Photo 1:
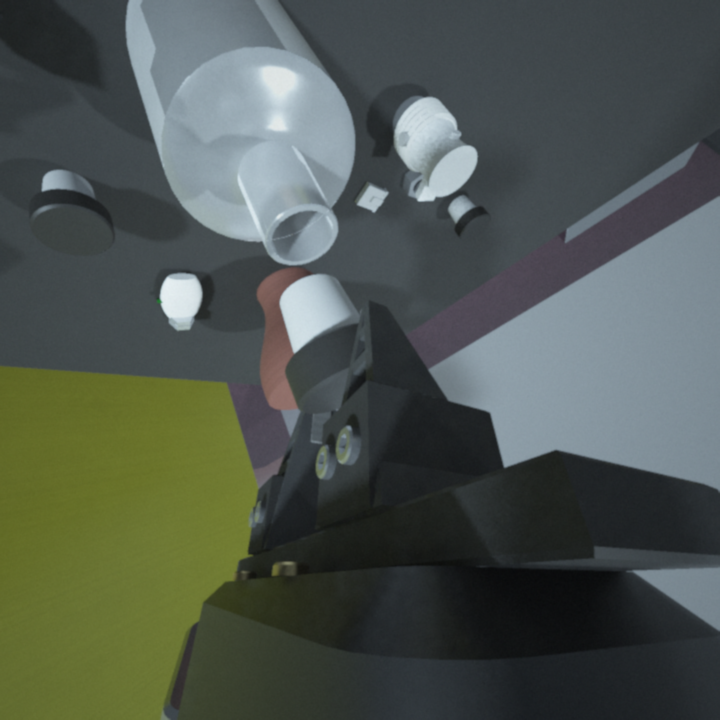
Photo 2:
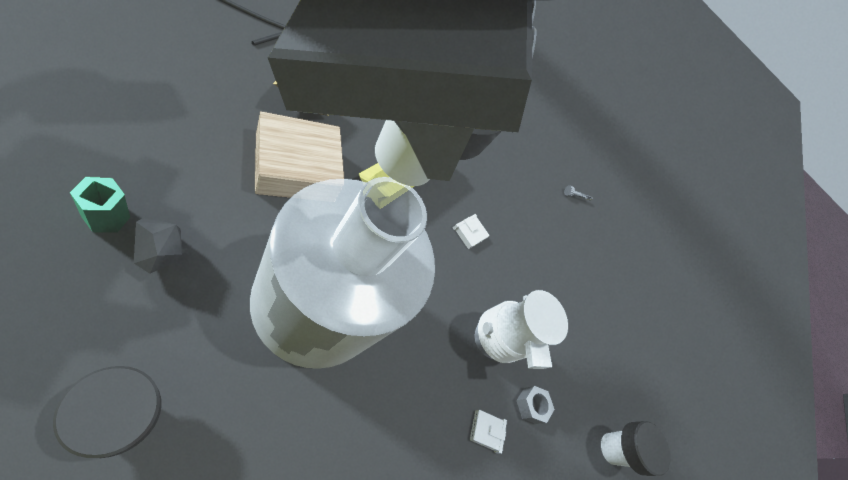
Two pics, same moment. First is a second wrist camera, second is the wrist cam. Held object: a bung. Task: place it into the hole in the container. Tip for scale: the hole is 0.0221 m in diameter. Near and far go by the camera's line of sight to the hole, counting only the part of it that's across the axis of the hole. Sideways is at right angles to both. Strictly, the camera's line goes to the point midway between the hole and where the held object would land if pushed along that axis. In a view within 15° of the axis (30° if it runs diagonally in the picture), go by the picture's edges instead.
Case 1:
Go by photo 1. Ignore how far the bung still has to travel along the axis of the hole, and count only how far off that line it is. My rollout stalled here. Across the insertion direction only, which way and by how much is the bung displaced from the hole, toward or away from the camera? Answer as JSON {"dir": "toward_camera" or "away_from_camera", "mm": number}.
{"dir": "toward_camera", "mm": 4.2}
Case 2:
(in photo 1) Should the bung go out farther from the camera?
Yes
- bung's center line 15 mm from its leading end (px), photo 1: [328, 336]
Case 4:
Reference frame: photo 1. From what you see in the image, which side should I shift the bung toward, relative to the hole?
The right
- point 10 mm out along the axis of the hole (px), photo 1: [313, 259]
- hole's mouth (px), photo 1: [303, 237]
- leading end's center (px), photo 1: [310, 296]
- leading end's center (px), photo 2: [405, 158]
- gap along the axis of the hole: 25.5 mm
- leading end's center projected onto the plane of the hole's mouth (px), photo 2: [375, 201]
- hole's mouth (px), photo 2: [394, 208]
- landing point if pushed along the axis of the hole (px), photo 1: [283, 236]
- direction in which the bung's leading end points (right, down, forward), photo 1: [-0.40, -0.85, 0.34]
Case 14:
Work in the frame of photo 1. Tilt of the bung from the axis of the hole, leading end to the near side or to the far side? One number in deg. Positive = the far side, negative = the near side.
0
